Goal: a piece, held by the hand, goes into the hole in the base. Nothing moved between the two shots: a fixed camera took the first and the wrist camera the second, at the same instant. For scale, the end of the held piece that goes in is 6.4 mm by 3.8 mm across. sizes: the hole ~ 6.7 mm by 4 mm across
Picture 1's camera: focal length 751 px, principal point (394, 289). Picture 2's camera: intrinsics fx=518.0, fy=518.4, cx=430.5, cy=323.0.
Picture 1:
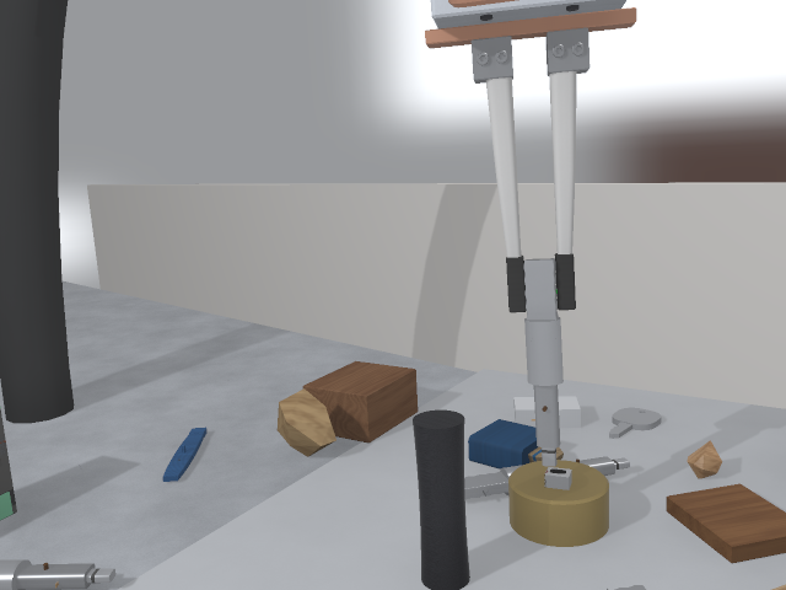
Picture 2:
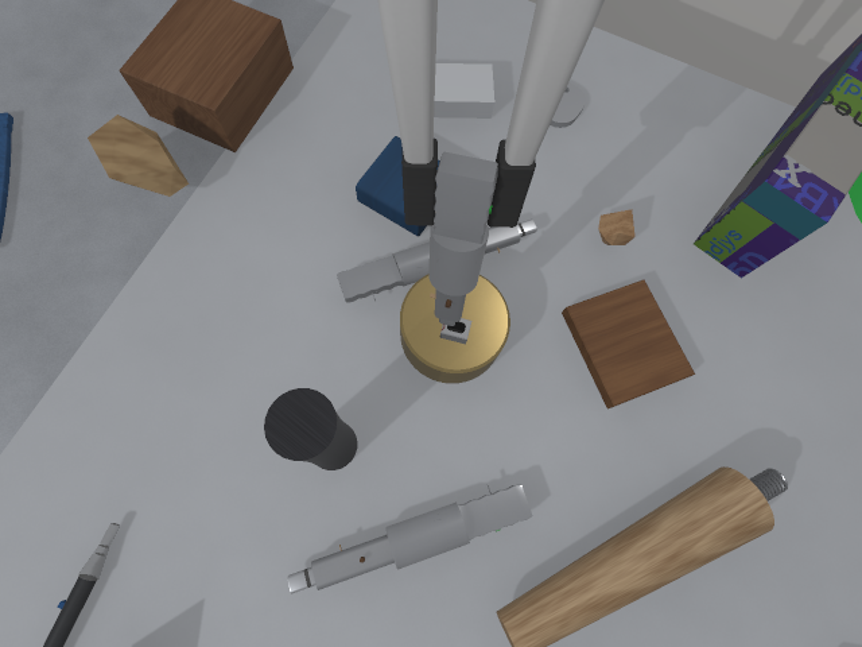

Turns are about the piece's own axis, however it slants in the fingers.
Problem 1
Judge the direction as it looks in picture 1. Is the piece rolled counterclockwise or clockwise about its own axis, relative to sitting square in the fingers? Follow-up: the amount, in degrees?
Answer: clockwise, 12°
